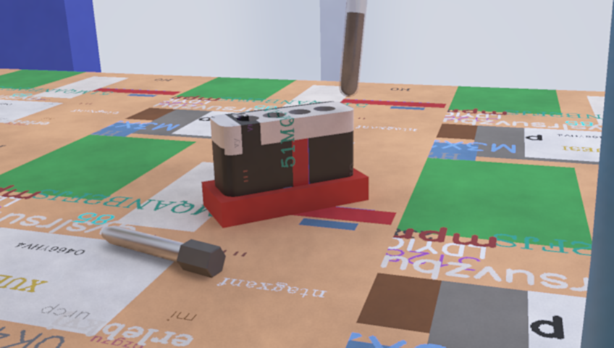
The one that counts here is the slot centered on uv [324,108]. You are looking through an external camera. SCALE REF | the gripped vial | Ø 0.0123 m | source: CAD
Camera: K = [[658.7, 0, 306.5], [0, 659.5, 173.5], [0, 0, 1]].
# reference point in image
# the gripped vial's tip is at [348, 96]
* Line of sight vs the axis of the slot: 77°
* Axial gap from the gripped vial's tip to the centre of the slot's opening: 10 mm

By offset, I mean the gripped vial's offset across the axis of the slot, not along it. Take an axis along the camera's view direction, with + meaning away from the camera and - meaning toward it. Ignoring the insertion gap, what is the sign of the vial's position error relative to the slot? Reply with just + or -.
-

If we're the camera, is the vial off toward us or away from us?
toward us
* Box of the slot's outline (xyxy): [313, 106, 335, 111]
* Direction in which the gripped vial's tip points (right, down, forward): [-0.07, 0.93, 0.36]
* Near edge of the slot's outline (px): [324, 111]
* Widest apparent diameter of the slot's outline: 22 px
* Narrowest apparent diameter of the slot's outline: 5 px
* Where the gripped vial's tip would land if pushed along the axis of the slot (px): [348, 111]
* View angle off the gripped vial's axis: 76°
